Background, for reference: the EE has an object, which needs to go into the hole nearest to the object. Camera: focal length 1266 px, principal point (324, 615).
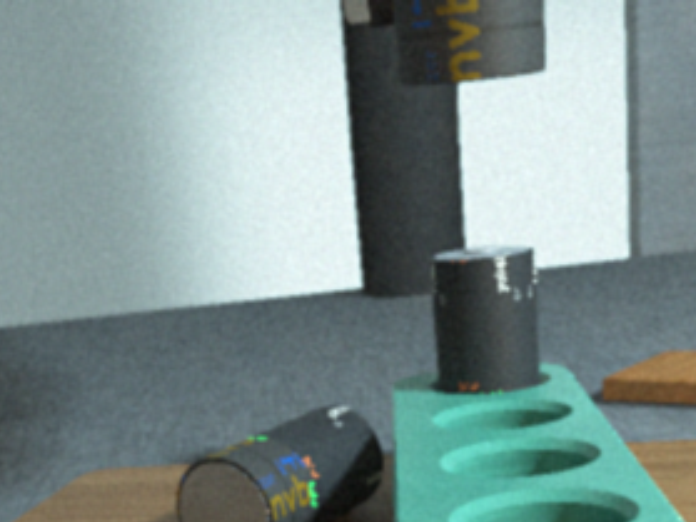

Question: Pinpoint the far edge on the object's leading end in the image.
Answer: (472, 76)
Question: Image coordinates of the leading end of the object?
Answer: (472, 79)
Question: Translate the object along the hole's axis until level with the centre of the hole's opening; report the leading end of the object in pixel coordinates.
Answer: (493, 462)
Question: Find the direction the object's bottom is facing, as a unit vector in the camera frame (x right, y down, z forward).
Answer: [0.10, 0.91, 0.41]
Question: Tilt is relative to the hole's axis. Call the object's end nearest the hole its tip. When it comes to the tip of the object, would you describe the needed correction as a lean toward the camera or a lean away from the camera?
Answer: Toward
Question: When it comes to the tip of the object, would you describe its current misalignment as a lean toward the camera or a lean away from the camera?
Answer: Away
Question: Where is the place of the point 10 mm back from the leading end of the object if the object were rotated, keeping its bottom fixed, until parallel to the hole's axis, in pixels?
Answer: (468, 17)
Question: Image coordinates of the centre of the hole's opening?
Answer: (519, 456)
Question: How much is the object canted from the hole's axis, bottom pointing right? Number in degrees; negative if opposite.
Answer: -1
